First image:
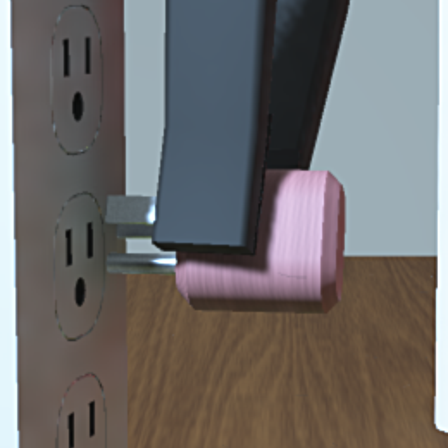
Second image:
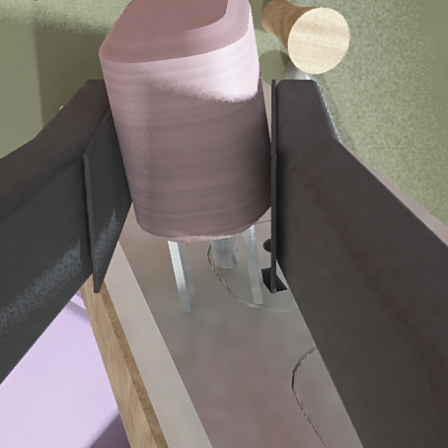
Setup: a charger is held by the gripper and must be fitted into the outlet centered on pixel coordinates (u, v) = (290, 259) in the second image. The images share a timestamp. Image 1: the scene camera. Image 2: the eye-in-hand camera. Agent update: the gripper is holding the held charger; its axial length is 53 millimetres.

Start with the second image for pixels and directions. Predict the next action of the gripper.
Tilt the charger's rear end 8° right and 3° to the far side, pivoting on its tip. Twist it 23° counterclockwise, as seen from its rear end. Shift the charger 12 mm right and 10 mm to the far side. Then slide it straight in.
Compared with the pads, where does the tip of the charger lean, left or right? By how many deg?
8° right
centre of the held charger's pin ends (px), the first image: (110, 238)
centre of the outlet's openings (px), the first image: (79, 266)
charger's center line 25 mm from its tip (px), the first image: (216, 240)
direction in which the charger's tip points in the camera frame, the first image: [-0.97, -0.02, 0.23]
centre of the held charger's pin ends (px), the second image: (225, 281)
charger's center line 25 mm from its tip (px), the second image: (203, 162)
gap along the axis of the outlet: 1 mm
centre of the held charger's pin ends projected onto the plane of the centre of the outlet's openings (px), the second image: (225, 288)
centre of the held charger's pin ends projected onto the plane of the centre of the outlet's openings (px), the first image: (103, 238)
